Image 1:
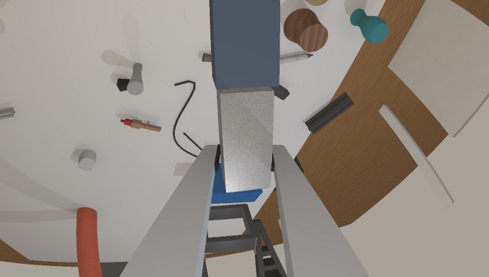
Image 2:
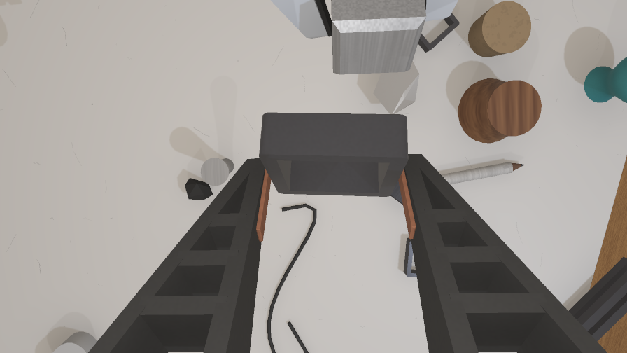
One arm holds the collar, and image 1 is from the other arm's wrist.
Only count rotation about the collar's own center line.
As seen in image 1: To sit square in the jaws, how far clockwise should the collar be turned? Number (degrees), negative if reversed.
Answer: 0
